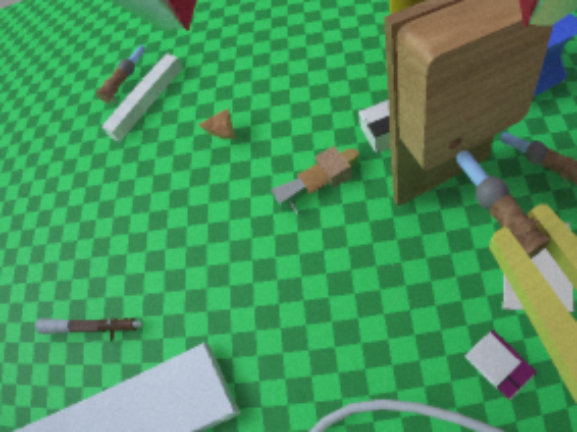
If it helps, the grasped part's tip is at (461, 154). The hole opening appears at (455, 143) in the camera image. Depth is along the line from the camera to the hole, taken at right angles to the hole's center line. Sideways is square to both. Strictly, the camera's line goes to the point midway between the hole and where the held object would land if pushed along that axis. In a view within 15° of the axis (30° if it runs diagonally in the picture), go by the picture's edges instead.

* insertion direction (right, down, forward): [-0.50, -0.72, 0.48]
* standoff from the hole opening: 4.9 mm
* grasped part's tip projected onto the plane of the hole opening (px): (453, 145)
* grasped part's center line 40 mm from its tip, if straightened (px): (524, 235)
